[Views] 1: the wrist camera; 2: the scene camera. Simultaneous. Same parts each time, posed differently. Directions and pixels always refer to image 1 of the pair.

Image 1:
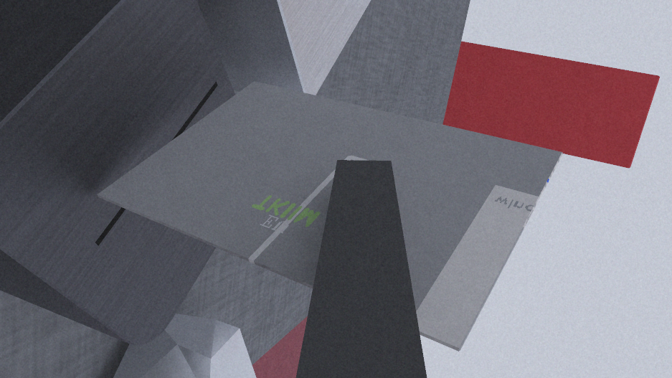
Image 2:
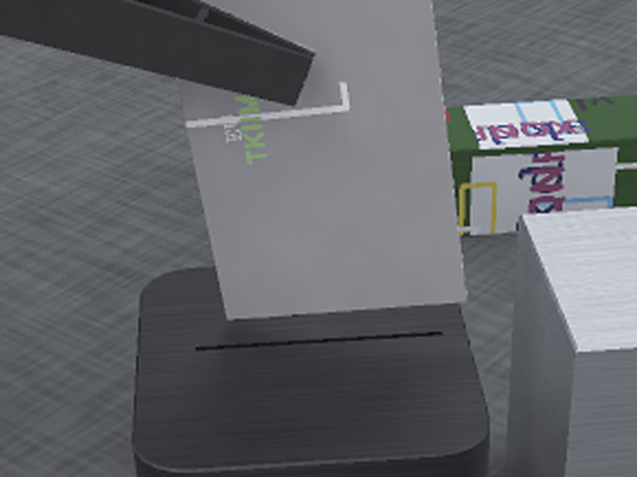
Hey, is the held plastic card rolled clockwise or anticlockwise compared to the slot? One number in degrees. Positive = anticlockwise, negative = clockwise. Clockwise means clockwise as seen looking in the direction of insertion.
-13
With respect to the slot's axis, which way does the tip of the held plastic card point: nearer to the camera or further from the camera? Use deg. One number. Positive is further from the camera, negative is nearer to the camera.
+10
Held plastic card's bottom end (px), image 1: (185, 132)
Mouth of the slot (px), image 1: (162, 155)
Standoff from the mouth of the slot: 4.8 mm

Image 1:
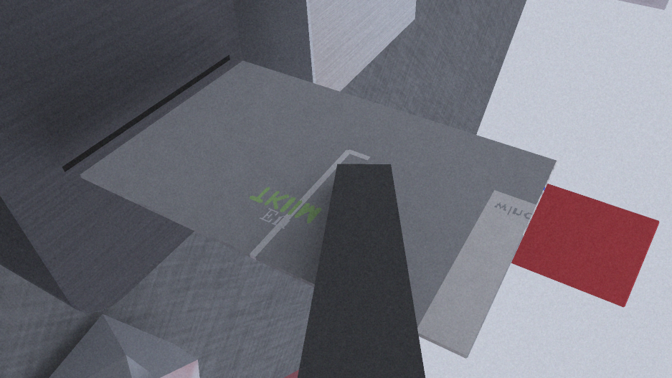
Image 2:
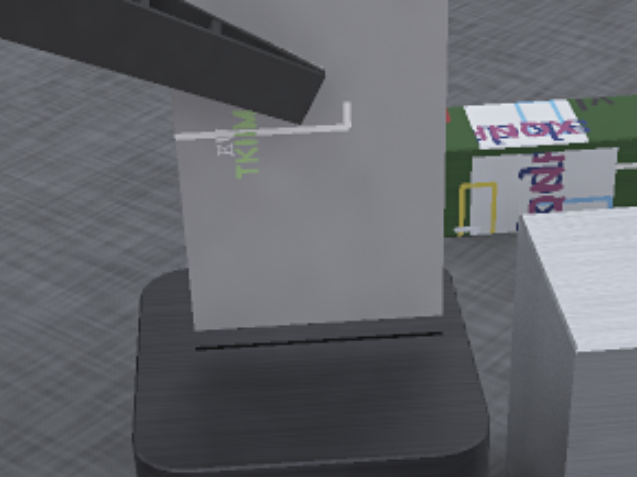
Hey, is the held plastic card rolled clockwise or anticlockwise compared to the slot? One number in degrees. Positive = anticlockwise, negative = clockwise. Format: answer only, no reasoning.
0
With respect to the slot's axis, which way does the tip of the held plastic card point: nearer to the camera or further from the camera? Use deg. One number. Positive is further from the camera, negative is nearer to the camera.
0
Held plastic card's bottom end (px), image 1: (172, 111)
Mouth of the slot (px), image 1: (157, 105)
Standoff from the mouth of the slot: 4.7 mm

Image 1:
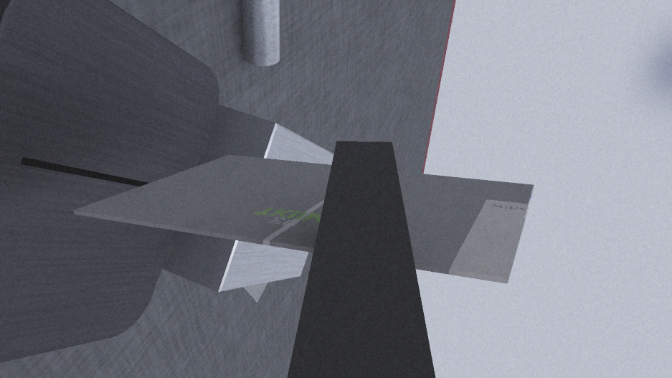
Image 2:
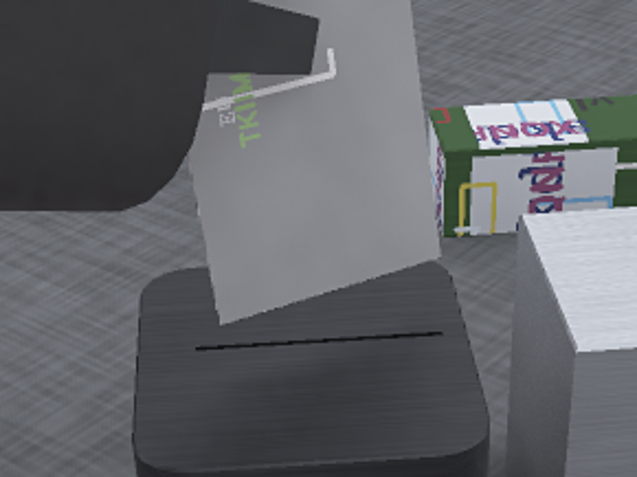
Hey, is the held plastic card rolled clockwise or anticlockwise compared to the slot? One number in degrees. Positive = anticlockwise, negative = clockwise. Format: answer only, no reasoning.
+23
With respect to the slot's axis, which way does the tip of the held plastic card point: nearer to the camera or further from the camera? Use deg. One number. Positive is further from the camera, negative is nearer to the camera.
+7
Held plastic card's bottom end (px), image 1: (165, 179)
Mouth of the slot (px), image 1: (116, 179)
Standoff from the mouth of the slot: 10.2 mm

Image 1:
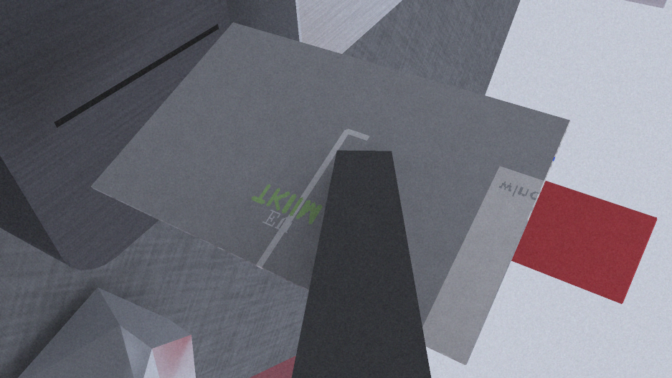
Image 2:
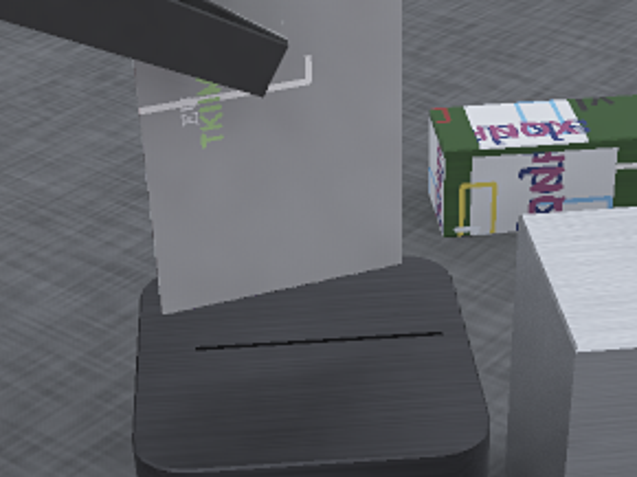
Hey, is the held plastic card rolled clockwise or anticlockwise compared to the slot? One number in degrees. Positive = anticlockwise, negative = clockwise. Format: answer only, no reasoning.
+17
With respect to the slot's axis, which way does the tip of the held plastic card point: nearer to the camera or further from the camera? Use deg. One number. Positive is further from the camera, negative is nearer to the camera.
0
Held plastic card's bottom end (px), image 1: (168, 98)
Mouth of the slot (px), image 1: (147, 69)
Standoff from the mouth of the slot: 13.7 mm

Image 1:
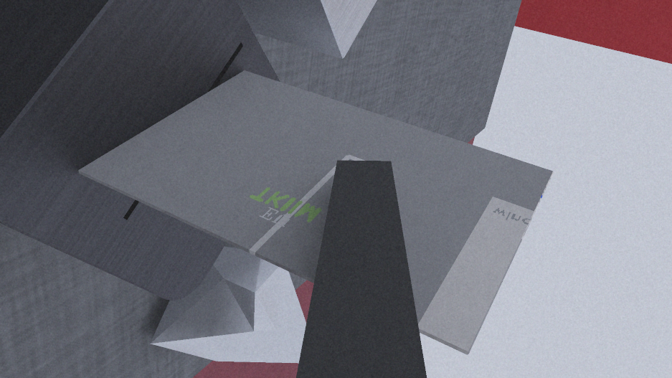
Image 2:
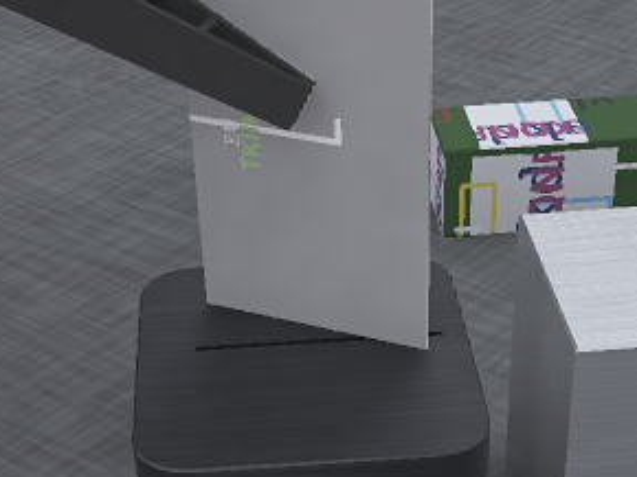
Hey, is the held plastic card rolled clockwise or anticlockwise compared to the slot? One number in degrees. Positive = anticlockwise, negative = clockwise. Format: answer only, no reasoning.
-29
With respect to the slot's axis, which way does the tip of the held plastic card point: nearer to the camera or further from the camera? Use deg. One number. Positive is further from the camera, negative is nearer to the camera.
0
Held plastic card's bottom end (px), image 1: (172, 114)
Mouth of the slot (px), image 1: (186, 126)
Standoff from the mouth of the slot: 0.1 mm
